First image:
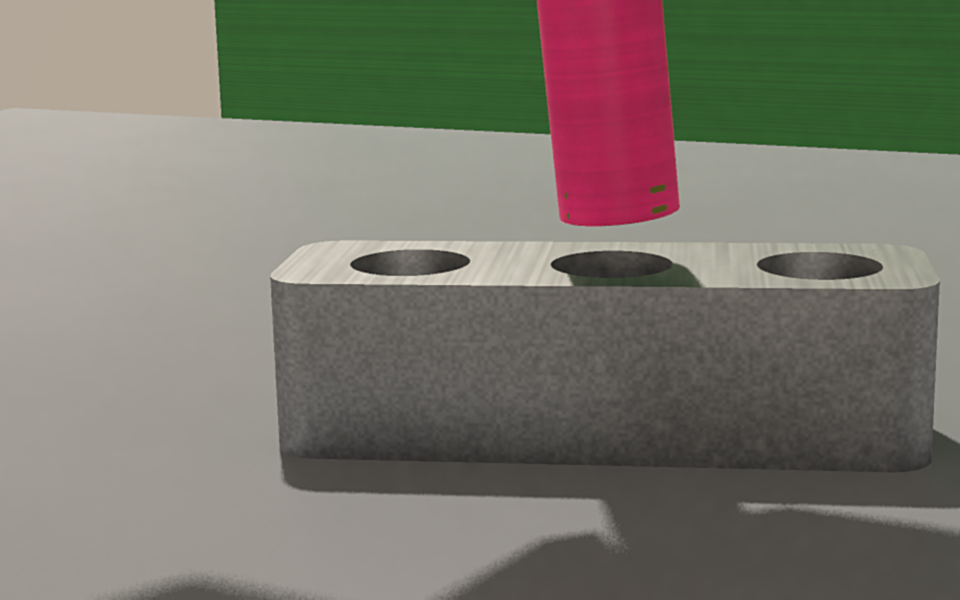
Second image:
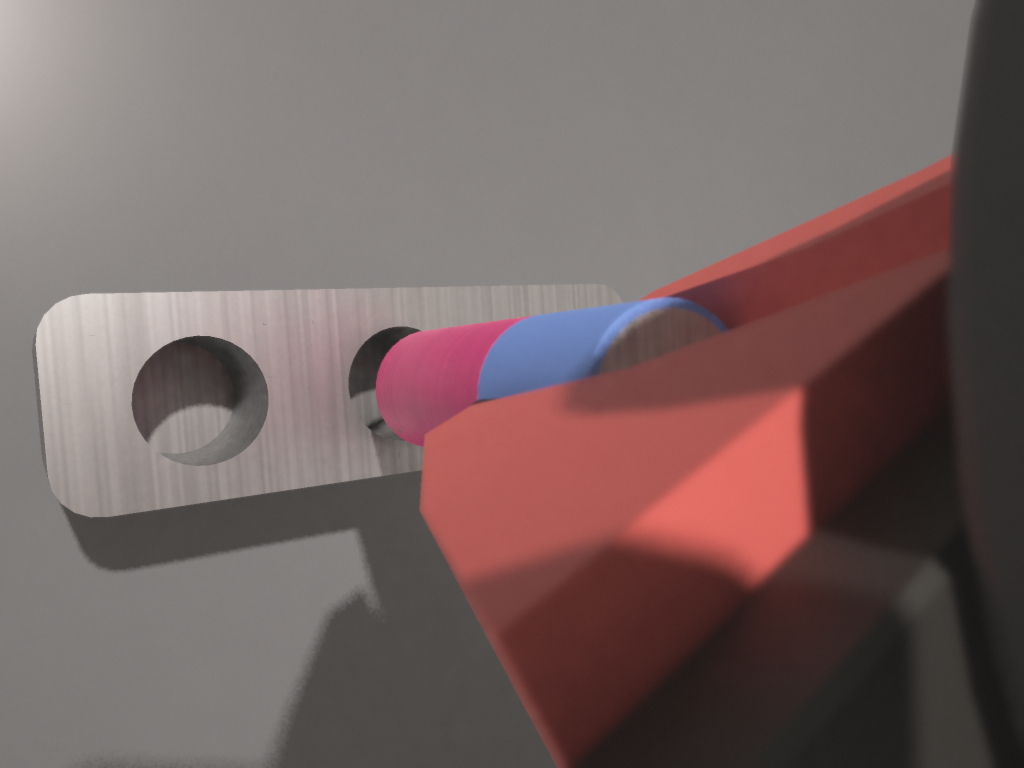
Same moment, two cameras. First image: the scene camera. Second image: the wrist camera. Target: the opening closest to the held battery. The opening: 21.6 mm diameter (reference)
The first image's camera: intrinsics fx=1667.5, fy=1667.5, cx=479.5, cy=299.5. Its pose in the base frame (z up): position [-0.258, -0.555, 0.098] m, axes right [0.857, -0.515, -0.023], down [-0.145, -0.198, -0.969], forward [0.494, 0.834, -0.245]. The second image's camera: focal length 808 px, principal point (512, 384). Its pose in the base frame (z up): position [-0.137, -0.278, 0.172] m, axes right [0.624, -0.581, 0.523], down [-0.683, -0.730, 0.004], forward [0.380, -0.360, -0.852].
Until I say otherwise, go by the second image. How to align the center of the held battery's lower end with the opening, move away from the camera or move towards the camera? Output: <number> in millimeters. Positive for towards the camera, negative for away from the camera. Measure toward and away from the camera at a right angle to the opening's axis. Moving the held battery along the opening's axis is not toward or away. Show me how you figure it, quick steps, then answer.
The second image: tip at (431, 388), opening at (403, 383)
The first image: tip at (619, 214), opening at (611, 263)
Let g be the gap along the axis, d the offset away from the second image's camera, and s the offset downward in the second image
s ≈ 0.9 mm
In the second image it looks 5.1 mm out along the axis: 0.4 g + 0.91 d - 0.01 s = 5.1
In the first image it looks 8.6 mm out along the axis: 0.97 g - 0.03 d - 0.22 s = 8.6
Solving: g = 9.1 mm, d = 1.6 mm
=> +1.6
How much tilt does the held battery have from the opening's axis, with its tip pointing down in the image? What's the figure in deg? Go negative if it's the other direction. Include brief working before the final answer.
Tip at (431, 388)
30 mm back along its center line: (504, 391)
If it were straight, that would be at (520, 390)
The difference has a component of 1.8 px down in the image
At about 6.78 px/mm, that's 1.8 / 6.78 = 0.3 mm
Its tail end leans asin(0.3 / 30) = 1° that way, so its tip points up in the image
=> -1
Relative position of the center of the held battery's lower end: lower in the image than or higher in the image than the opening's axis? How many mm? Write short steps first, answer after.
Tip at (431, 388), opening at (403, 383)
Gap along the axis ≈ 9.0 mm
Pushed straight in, it lands at (410, 388)
Its miss has a component of 4.7 px down in the image
Scale that way ≈ 5.29 px/mm
Offset = 4.7 / 5.29 = 0.9 mm
=> Lower, 0.9 mm
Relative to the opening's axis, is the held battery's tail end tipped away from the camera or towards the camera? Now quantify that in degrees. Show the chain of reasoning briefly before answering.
Tip at (431, 388)
30 mm back along its center line: (504, 391)
If it were straight, that would be at (520, 390)
The difference has a component of 15.6 px towards the camera
At about 5.78 px/mm, that's 15.6 / 5.78 = 2.7 mm
Its tail end leans asin(2.7 / 30) = 5° that way, so its tip points away from the camera
=> Towards, 5 deg
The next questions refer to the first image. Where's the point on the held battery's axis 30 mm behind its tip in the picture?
(603, 41)
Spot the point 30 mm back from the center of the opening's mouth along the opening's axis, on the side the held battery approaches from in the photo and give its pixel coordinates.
(610, 93)
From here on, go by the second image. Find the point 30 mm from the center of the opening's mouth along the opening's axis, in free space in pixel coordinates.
(481, 384)
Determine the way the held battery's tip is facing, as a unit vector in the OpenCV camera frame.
[-0.44, -0.01, 0.90]
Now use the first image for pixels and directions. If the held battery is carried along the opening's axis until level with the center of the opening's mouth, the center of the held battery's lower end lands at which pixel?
(619, 265)
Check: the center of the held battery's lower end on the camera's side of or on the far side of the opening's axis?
Camera's side
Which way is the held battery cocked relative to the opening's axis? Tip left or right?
Right
